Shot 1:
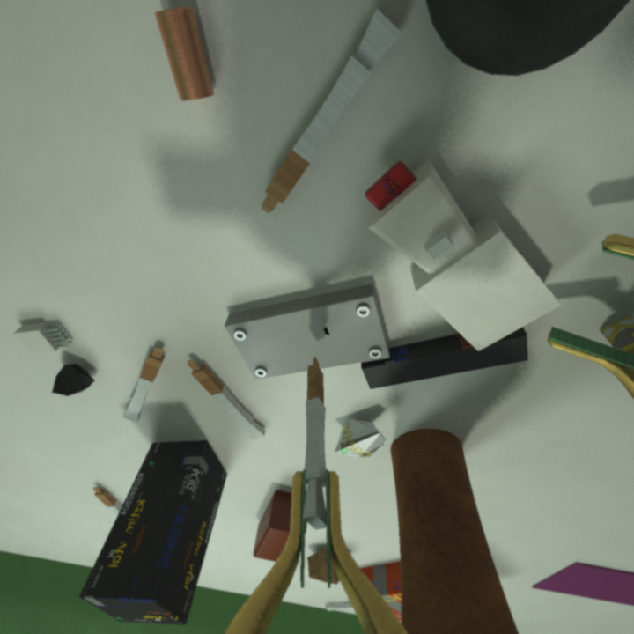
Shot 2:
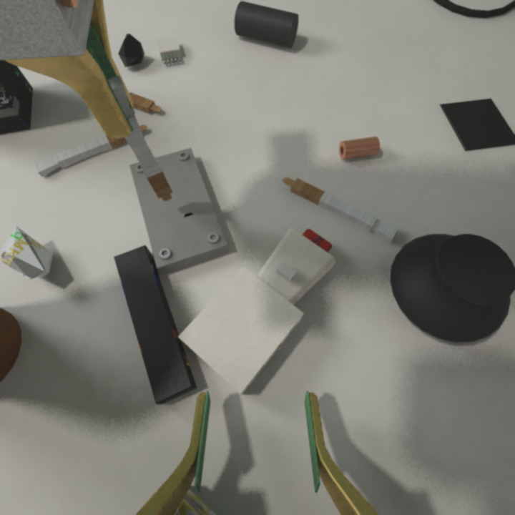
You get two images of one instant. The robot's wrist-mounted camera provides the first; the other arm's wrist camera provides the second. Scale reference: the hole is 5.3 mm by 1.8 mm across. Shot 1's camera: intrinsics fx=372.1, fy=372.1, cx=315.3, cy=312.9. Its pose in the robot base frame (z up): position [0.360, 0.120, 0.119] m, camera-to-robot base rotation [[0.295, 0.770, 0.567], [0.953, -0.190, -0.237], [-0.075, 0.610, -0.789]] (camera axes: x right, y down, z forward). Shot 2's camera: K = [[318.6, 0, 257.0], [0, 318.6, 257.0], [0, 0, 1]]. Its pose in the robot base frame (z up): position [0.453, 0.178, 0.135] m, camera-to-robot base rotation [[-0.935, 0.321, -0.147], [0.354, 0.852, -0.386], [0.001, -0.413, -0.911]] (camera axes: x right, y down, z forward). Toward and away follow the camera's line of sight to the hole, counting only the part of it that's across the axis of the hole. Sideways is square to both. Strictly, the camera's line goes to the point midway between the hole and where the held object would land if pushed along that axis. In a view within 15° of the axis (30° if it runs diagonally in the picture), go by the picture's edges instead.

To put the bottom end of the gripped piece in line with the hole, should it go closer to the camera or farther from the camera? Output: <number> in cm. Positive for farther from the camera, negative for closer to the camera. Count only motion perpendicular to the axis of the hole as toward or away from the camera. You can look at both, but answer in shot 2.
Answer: -0.65
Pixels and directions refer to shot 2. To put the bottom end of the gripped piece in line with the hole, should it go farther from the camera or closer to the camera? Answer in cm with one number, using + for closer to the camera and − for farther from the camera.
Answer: 0.65
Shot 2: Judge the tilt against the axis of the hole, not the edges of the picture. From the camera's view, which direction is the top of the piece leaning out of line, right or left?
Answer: Left
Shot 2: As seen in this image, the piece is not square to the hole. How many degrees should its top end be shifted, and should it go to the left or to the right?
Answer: 2 degrees, to the right
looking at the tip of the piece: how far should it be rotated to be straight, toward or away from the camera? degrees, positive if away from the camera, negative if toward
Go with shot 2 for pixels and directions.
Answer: -4°
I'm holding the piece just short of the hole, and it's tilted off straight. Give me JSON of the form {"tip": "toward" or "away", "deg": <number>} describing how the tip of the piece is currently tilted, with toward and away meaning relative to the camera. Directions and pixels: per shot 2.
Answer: {"tip": "away", "deg": 4}
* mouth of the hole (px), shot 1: [326, 331]
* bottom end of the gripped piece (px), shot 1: [315, 358]
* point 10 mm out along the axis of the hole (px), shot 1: [325, 347]
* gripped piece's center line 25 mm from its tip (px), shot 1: [315, 407]
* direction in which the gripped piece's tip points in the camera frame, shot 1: [0.00, -0.63, 0.78]
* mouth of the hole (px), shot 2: [188, 214]
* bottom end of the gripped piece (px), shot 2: [168, 199]
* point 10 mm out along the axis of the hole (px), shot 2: [184, 203]
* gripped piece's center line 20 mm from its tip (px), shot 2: [155, 175]
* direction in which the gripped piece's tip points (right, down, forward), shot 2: [0.01, 0.34, 0.94]
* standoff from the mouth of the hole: 0.80 cm
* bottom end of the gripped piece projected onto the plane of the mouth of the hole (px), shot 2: [172, 208]
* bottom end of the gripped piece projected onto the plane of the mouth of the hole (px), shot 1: [317, 345]
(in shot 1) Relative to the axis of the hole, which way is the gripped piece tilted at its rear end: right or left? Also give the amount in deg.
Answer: 4 degrees right
